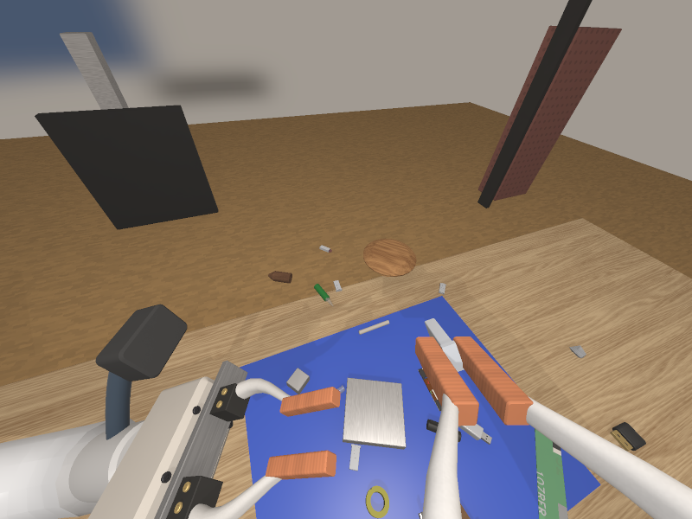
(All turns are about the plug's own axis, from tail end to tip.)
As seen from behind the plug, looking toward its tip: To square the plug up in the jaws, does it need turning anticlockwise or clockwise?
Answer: clockwise
